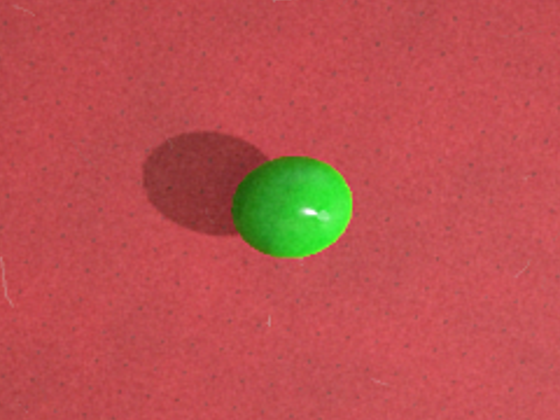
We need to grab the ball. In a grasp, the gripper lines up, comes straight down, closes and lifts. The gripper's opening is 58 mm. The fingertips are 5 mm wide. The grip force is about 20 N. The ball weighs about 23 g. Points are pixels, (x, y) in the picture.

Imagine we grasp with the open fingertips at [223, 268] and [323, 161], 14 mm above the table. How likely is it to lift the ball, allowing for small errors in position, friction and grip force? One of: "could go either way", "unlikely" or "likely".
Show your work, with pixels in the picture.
Way in: clear.
The fingers overlap it by 28 mm from their tips.
Width at the pads: 40 mm
Once gripped, the pads press on it head-on.
Weight: about 23 g
Center of mass: [289, 207], 1 mm horizontally from the middle of where it's gripped
The pads can hold that.
Answer: likely
